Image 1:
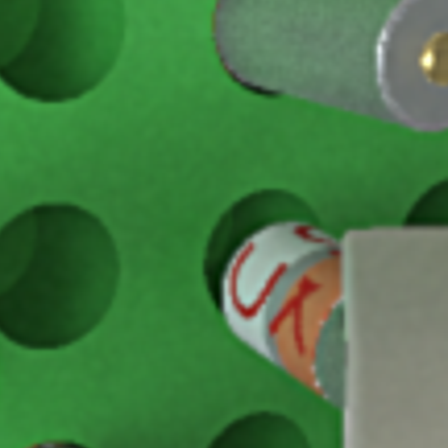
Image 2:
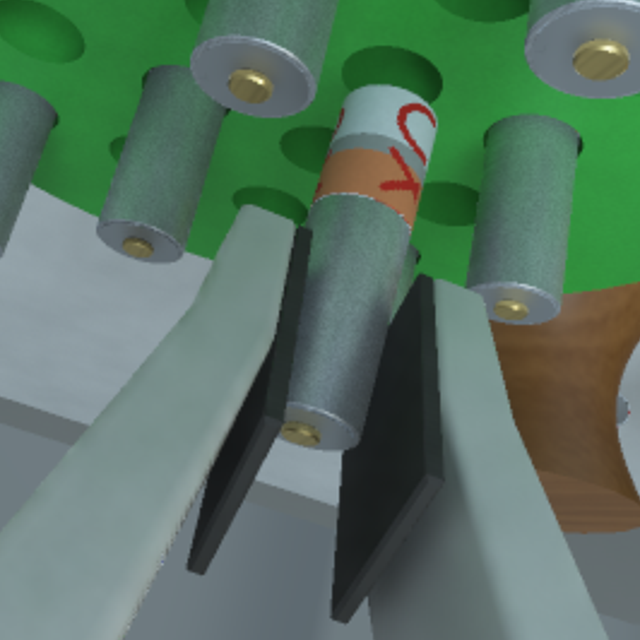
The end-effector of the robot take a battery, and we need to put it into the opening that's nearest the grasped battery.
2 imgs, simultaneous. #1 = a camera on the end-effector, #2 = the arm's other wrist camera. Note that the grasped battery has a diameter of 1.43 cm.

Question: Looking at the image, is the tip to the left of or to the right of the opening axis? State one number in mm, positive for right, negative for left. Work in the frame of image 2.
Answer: 0.8

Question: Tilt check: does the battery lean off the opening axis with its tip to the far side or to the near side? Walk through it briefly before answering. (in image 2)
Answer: If it were straight, the battery would be seen about 55° from end-on
It's seen about 51° from end-on
Its back end leans 55 - 51 = 4° to the near side, so its tip points to the far side
Answer: Far side

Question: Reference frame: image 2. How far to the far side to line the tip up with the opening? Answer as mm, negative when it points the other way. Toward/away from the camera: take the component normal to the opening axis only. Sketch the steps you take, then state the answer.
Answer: Image 2: tip at (389, 116), opening at (391, 79)
Image 1: tip at (281, 285), opening at (265, 258)
Let g be the gap along the axis, d the offset away from image 2's camera, and s the offset to the right in image 2
s ≈ 0.8 mm
In image 2 it looks 5.3 mm out along the axis: 0.8 g + 0.6 d = 5.3
In image 1 it looks 2.1 mm across the axis (down is positive): -0.7 d - 0.71 s = 2.1
Solving: g = 9.5 mm, d = -3.8 mm
Answer: 3.8

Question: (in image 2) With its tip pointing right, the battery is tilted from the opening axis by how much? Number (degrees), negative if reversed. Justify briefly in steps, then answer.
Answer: Tip at (389, 116)
50 mm back along its center line: (302, 429)
If it were straight, that would be at (322, 443)
The difference has a component of 22.1 px left
At about 8.11 px/mm, that's 22.1 / 8.11 = 2.7 mm
Its back end leans asin(2.7 / 50) = 3° that way, so its tip points right
Answer: 3

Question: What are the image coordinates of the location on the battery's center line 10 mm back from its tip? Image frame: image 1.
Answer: (328, 315)

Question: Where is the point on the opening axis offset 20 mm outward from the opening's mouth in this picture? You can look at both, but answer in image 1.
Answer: (367, 300)

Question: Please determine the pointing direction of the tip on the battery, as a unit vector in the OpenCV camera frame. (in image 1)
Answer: [-0.50, -0.36, 0.79]

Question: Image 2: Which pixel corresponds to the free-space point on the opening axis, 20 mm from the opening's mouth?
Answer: (368, 189)

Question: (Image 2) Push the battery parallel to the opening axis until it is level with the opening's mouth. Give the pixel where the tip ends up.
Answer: (400, 65)

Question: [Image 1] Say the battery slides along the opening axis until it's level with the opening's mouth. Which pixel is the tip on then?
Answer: (235, 266)
